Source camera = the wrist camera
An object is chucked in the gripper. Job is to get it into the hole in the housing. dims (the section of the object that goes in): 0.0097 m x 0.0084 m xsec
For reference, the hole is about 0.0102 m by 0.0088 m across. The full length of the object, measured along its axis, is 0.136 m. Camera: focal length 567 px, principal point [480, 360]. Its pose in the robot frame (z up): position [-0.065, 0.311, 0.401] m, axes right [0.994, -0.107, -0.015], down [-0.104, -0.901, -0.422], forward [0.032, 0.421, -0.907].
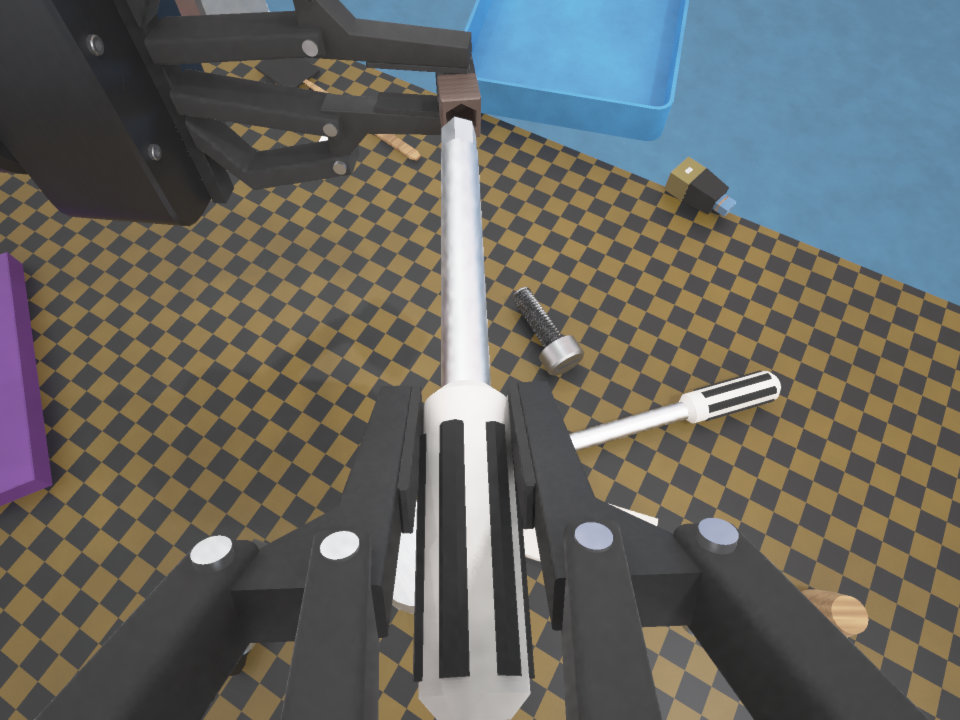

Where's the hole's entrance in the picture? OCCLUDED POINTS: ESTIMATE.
[461, 119]

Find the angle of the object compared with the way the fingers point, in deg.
30 degrees

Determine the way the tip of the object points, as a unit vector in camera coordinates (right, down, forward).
[-0.04, -0.84, 0.55]

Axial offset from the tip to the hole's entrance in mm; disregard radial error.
11 mm

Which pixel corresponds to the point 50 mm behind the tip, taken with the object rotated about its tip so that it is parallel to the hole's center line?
[481, 266]

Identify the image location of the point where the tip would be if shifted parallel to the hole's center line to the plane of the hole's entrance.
[455, 107]

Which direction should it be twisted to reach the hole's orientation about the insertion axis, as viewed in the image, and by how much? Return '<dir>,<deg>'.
clockwise,13

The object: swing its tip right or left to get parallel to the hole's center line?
left

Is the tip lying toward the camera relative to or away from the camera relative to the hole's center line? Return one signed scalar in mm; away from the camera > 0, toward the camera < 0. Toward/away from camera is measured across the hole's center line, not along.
-4

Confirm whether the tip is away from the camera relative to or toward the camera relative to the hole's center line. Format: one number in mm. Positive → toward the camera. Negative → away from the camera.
4

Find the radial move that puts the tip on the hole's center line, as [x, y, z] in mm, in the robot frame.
[1.6, -0.5, -3.9]

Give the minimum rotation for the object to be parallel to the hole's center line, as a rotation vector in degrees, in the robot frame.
[0, 1, 5]

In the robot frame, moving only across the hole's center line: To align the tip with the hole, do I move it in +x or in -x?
+x

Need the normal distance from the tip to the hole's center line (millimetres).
4 mm

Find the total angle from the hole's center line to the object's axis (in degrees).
5 degrees
